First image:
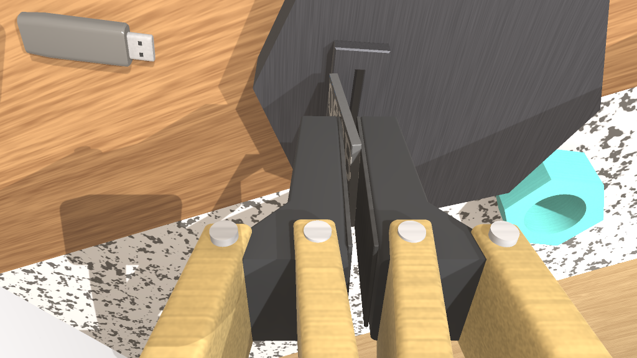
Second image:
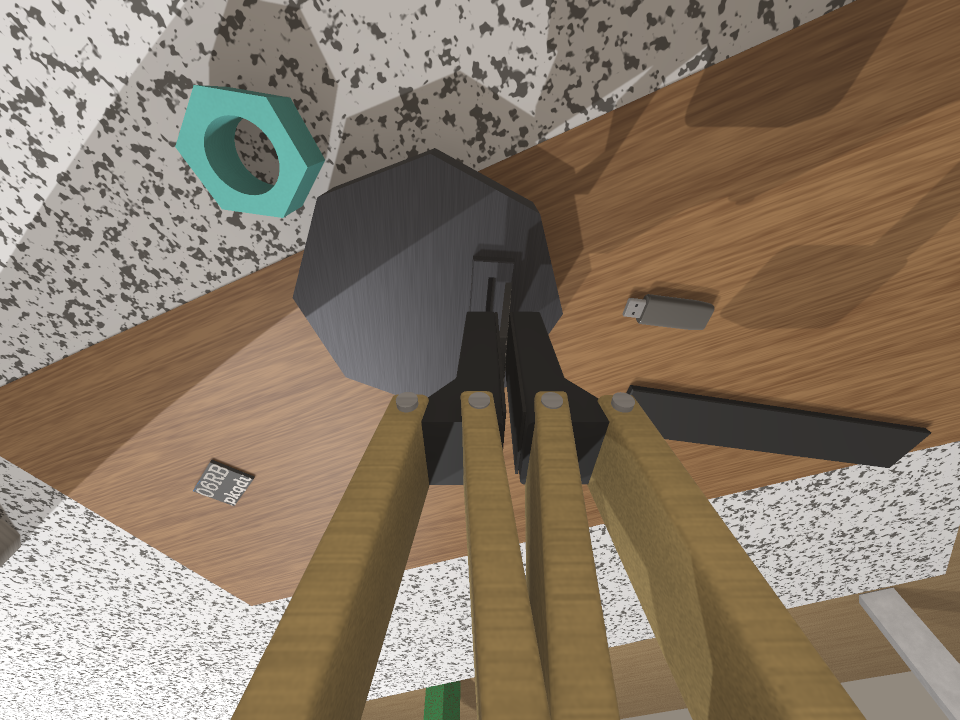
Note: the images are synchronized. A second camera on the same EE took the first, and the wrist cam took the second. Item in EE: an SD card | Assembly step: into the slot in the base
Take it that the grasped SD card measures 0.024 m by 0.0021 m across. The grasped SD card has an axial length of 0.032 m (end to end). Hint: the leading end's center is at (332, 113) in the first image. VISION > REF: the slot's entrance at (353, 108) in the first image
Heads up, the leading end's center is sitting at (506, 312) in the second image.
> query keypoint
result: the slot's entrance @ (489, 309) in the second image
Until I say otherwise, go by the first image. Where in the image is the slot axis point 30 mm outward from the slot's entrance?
(361, 185)
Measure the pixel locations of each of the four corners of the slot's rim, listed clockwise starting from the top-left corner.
(355, 70), (364, 70), (352, 143), (344, 142)
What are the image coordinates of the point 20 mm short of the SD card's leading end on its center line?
(344, 156)
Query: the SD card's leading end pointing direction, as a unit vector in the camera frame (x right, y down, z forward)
[-0.13, -0.63, 0.77]
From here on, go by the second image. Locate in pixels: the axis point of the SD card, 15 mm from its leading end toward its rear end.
(504, 337)
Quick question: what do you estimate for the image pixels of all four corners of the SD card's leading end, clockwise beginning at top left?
(505, 281), (511, 282), (507, 340), (502, 340)
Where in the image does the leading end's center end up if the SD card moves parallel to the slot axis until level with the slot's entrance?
(506, 310)
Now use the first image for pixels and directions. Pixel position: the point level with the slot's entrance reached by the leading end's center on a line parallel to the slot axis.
(331, 108)
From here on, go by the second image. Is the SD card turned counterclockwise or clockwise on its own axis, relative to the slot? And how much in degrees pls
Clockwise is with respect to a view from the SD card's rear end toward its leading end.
3.5° counterclockwise
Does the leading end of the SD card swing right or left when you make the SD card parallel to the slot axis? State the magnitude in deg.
7.6° left
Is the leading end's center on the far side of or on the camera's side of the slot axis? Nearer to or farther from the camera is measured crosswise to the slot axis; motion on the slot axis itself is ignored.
far side
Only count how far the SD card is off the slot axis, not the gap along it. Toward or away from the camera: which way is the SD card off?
Away from the camera
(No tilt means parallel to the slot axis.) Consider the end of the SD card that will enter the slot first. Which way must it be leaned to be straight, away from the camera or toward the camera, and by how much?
Away from the camera, 3.3°
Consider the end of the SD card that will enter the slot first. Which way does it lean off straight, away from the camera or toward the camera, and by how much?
Toward the camera, 3.3°
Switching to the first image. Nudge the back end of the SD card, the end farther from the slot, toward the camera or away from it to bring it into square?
Away from it
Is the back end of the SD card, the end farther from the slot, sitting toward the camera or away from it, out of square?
Toward the camera
